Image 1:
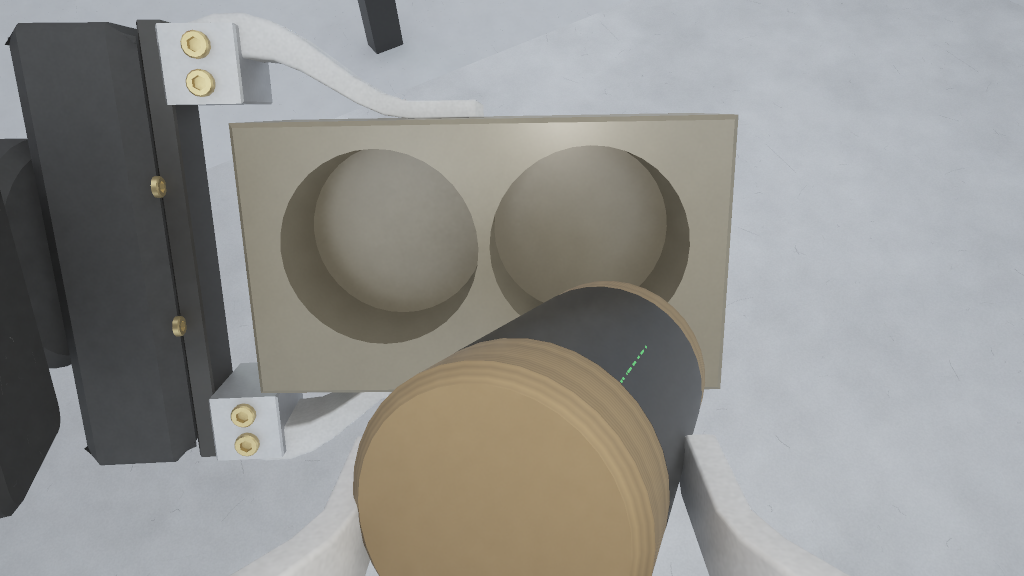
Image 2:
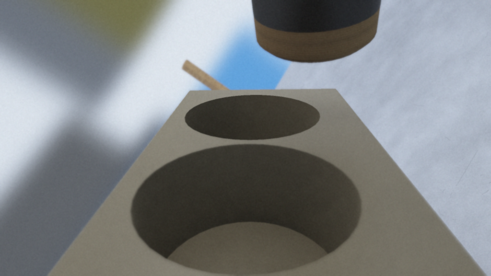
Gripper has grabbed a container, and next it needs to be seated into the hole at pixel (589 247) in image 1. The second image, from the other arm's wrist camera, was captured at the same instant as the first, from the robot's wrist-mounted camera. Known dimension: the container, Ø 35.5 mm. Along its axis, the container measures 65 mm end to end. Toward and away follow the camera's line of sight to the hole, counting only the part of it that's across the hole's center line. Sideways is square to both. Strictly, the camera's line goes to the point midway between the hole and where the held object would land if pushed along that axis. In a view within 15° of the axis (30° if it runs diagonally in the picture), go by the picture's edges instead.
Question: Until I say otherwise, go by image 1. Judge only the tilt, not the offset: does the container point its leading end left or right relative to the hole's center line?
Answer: right

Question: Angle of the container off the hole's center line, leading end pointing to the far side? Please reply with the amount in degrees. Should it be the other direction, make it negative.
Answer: +13

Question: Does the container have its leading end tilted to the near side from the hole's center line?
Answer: no

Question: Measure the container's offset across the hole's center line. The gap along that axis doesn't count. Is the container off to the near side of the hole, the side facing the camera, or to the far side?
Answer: far
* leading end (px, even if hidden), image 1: [611, 369]
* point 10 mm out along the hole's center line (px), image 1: [593, 256]
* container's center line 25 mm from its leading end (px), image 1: [579, 409]
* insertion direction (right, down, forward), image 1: [0.02, -0.26, 0.97]
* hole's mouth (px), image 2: [252, 113]
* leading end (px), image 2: [314, 36]
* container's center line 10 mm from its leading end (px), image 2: [314, 3]
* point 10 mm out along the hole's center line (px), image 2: [251, 83]
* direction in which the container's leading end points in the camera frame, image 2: [0.14, 0.73, 0.67]
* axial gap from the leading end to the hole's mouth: 24 mm
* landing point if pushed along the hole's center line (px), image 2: [310, 110]
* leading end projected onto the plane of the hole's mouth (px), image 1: [598, 330]

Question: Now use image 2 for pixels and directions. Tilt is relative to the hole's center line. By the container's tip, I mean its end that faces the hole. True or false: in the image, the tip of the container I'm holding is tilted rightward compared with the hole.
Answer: True
